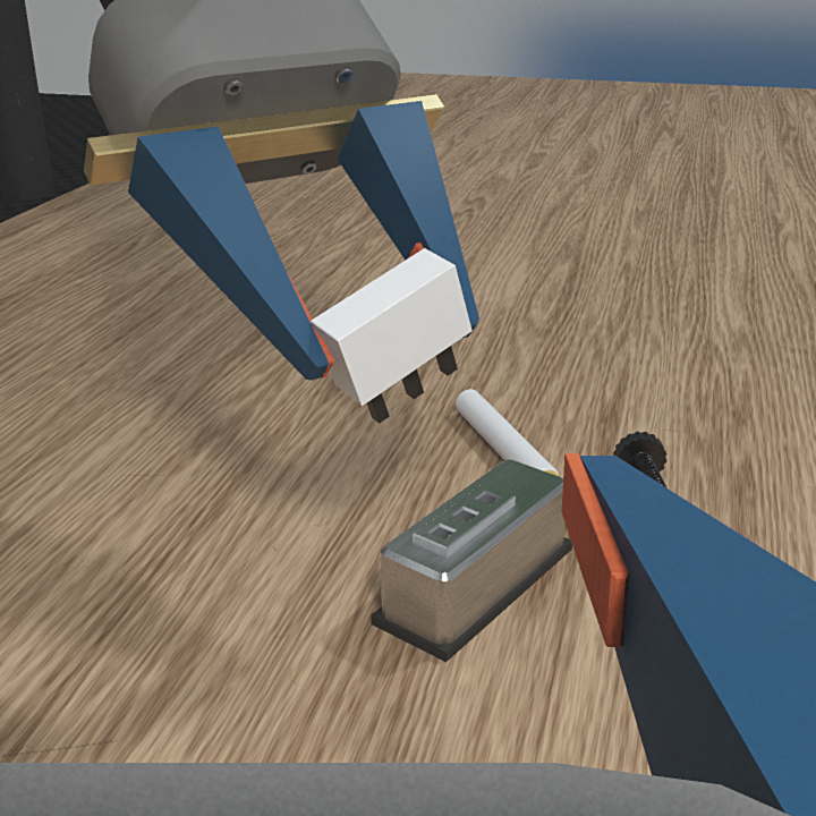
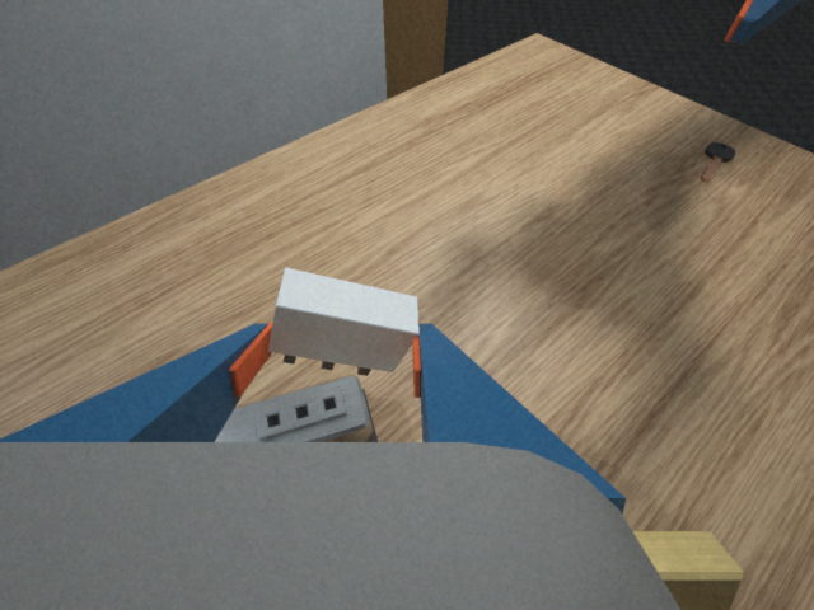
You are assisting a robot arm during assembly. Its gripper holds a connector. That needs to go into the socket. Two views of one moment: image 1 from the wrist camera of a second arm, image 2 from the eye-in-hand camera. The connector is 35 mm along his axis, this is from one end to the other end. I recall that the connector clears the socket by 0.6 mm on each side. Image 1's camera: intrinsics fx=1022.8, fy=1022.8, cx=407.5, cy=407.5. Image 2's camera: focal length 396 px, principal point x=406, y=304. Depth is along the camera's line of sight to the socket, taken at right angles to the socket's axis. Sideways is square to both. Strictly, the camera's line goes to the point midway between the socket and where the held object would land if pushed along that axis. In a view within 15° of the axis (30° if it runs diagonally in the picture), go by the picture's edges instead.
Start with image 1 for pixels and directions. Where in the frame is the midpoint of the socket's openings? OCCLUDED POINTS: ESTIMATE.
x=465, y=513
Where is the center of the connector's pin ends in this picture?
x=415, y=393
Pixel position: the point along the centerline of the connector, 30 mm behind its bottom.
x=387, y=307
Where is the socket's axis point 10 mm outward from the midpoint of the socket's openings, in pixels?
x=466, y=485
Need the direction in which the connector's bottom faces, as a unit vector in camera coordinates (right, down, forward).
[0.24, 0.72, 0.65]
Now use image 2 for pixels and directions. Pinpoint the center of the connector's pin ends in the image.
x=327, y=364
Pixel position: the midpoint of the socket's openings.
x=301, y=411
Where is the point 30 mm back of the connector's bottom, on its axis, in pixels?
x=348, y=311
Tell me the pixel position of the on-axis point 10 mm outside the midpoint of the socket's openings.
x=295, y=403
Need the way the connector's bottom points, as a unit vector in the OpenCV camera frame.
[-0.34, 0.59, 0.73]
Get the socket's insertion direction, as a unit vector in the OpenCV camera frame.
[0.00, 0.56, 0.83]
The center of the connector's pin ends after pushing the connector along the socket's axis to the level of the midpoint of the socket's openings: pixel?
x=345, y=411
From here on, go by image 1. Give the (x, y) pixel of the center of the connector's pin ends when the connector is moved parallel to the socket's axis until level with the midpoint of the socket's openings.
x=415, y=533
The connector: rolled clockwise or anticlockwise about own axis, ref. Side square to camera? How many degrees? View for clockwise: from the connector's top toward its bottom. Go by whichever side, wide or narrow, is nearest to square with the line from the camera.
anticlockwise, 25 degrees
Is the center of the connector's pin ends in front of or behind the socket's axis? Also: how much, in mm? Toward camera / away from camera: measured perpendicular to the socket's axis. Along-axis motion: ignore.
in front, 11 mm
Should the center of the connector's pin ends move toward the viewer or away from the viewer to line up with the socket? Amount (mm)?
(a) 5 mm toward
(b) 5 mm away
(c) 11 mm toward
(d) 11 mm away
d
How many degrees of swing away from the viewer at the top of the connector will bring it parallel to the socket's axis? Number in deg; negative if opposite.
+16
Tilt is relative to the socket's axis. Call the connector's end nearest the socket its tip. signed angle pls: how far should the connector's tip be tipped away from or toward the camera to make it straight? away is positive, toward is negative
-16°
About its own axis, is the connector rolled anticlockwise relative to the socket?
no
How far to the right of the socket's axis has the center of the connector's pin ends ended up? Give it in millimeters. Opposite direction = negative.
-15
